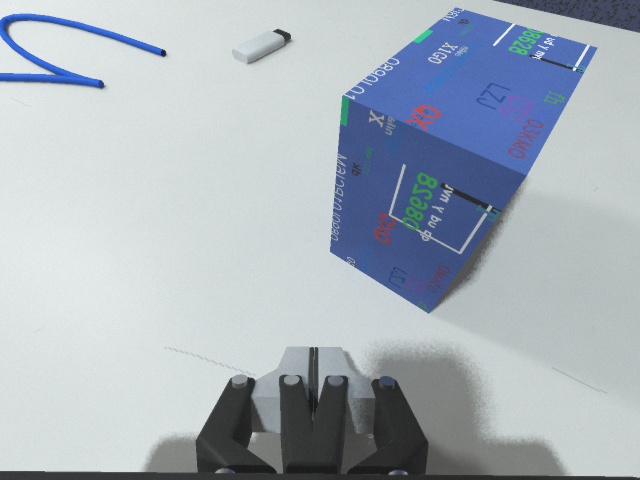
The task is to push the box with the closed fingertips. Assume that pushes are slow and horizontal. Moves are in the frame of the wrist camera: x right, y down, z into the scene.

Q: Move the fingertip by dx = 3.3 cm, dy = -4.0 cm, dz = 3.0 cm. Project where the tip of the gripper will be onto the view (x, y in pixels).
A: [388, 249]

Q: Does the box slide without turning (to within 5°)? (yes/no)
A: yes
